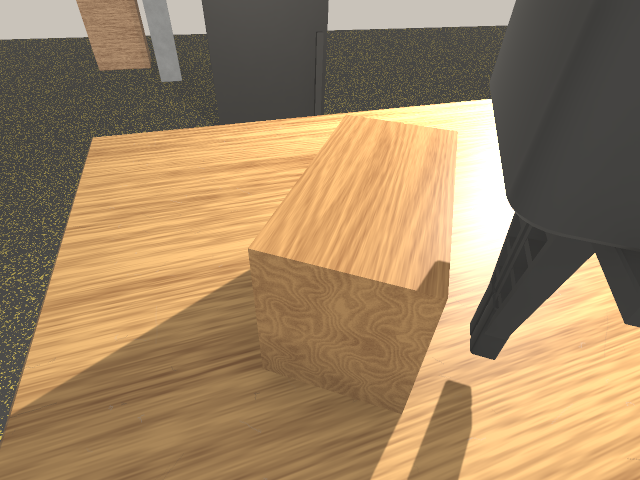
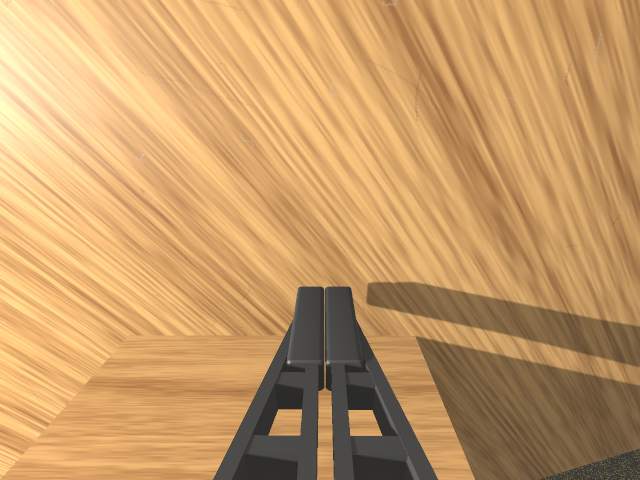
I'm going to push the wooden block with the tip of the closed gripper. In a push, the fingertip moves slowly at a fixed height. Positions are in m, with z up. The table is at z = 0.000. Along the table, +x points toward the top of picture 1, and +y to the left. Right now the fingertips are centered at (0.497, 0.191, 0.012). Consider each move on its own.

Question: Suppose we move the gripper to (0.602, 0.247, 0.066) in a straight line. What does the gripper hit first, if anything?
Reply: The wooden block

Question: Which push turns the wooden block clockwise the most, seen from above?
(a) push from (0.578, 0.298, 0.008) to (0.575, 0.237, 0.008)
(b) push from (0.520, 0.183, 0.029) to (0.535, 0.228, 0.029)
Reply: (a)

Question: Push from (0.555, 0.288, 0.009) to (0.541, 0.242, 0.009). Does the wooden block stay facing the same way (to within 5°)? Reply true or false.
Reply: true

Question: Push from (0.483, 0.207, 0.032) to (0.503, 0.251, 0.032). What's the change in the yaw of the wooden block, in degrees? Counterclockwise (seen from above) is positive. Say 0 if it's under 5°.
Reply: -22

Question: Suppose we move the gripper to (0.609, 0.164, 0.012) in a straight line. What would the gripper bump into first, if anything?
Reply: Nothing

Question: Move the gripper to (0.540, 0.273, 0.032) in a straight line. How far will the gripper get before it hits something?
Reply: About 0.025 m
